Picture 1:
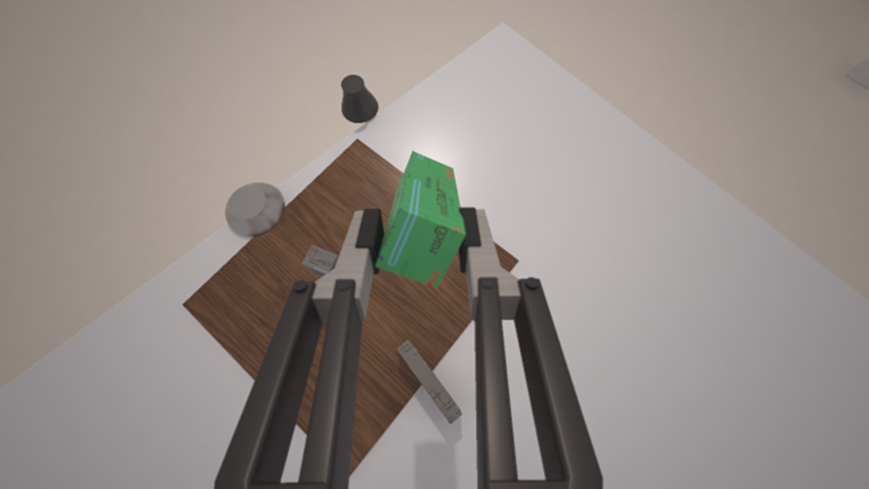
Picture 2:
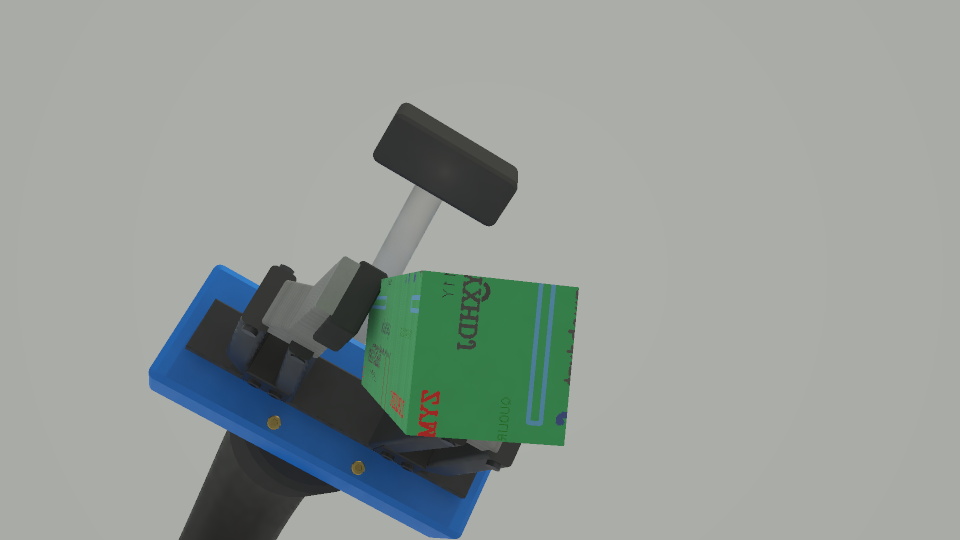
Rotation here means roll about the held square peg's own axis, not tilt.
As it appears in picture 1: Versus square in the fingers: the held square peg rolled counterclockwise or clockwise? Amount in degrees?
24.1 deg clockwise
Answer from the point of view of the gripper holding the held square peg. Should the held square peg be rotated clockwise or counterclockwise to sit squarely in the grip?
counterclockwise
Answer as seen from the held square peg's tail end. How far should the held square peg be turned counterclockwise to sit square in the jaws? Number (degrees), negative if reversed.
24.1
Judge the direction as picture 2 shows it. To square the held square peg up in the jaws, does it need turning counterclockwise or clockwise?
clockwise
